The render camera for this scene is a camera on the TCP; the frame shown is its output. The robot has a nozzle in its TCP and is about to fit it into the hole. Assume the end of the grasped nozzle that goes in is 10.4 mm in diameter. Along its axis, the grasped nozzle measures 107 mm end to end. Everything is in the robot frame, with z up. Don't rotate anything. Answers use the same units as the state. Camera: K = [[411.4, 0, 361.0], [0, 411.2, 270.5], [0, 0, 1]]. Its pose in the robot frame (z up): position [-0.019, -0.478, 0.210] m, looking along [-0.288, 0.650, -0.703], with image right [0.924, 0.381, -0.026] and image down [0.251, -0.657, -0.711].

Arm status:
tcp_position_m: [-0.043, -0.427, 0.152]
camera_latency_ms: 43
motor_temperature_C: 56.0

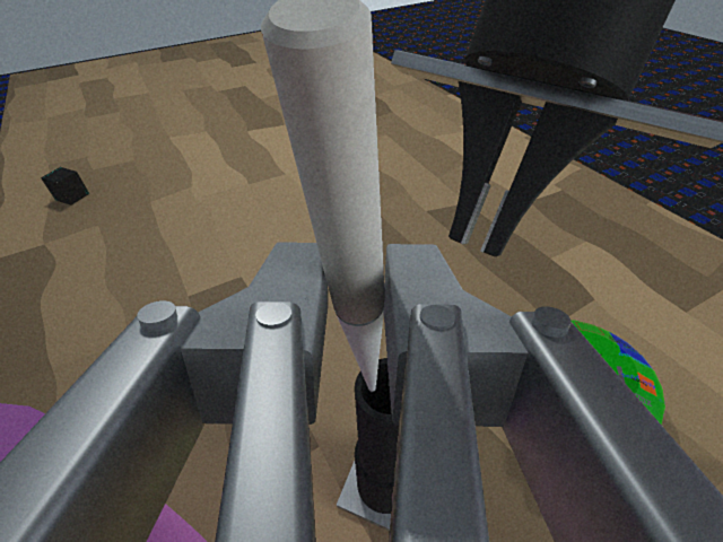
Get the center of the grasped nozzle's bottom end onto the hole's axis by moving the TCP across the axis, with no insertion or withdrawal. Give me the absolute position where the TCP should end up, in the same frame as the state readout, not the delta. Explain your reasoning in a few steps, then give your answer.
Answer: Now at [-0.043, -0.427, 0.152]
Move by [0.004, 0.005, 0.000]
x: -0.043 + 0.004 = -0.039
y: -0.427 + 0.005 = -0.422
z: 0.152 + 0.000 = 0.152
Answer: [-0.039, -0.422, 0.152]
